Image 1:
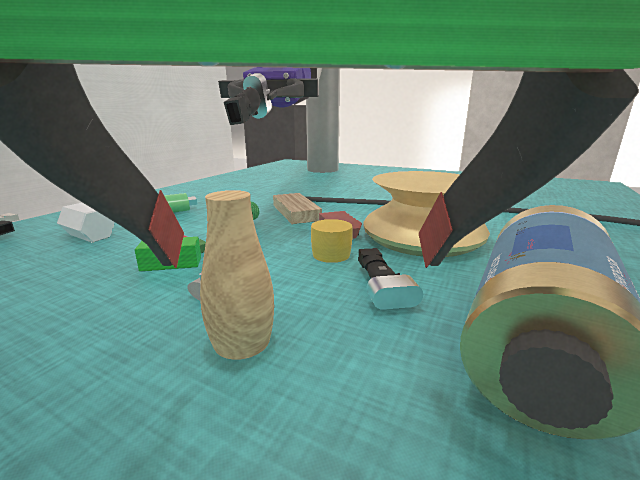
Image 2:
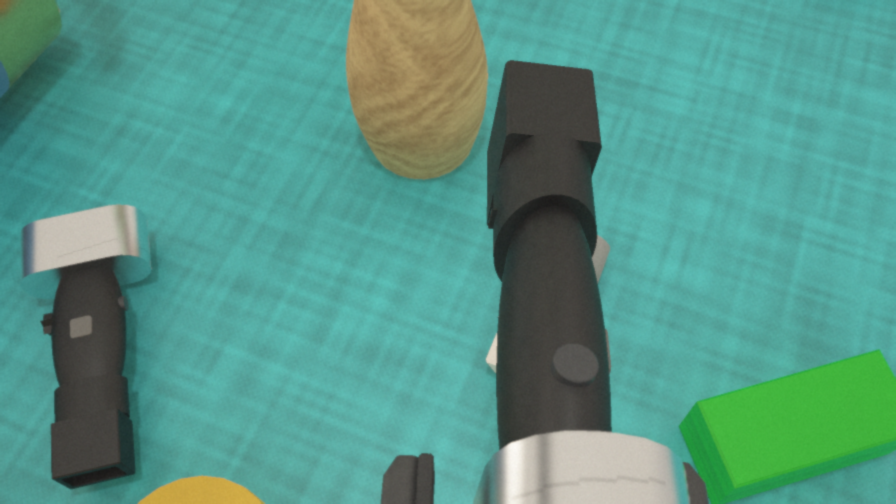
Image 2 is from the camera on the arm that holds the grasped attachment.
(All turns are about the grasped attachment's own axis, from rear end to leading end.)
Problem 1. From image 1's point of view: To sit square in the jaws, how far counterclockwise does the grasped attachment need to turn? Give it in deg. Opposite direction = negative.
-7
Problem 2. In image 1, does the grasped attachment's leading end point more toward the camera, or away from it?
Toward
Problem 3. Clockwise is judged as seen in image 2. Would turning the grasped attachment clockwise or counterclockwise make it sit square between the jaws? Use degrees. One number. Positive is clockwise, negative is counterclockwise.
-7
